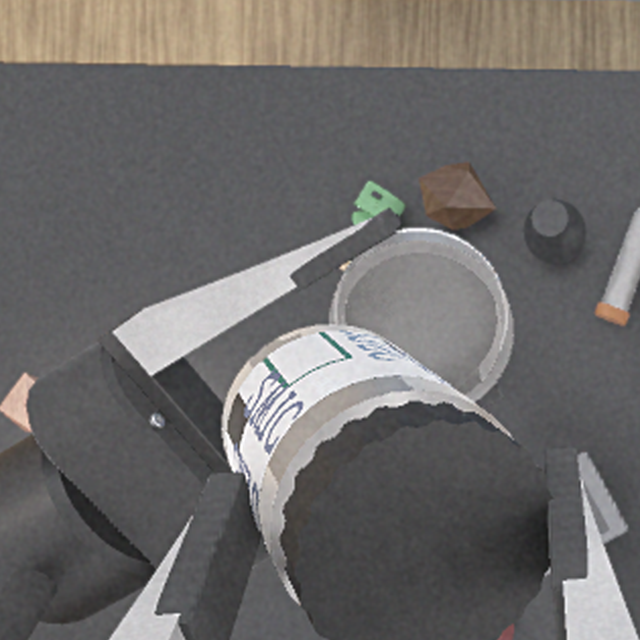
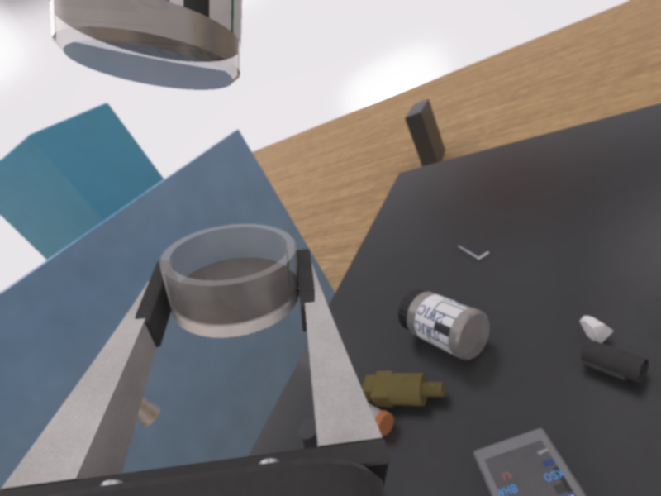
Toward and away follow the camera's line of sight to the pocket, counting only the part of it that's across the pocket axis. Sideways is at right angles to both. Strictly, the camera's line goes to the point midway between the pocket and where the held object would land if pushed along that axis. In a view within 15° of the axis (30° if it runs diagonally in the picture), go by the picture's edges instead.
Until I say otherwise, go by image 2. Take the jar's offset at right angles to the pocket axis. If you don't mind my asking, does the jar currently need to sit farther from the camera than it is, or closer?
farther
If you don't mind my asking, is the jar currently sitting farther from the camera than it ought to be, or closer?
closer
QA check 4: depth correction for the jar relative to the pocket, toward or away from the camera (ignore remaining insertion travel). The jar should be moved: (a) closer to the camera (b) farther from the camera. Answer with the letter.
b
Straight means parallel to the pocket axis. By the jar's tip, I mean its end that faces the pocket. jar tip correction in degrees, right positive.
10
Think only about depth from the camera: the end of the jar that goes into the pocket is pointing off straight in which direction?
Toward the camera
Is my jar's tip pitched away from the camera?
No.
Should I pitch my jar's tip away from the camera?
Yes.
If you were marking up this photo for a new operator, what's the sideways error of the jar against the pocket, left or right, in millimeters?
Left, 13 mm
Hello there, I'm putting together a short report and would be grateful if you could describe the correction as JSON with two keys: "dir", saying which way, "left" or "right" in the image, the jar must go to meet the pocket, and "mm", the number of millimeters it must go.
{"dir": "right", "mm": 13}
